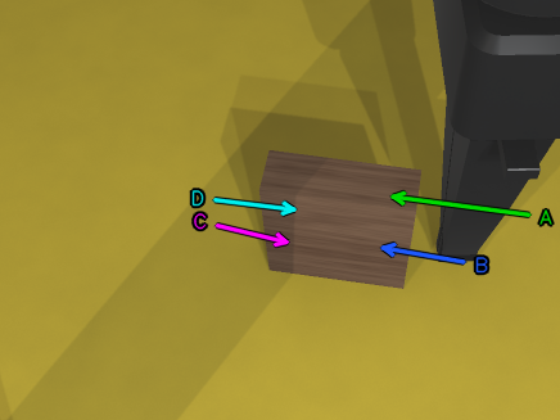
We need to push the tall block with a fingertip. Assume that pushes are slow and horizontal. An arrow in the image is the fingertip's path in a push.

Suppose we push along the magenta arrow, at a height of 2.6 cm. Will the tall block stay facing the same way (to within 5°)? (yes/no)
no
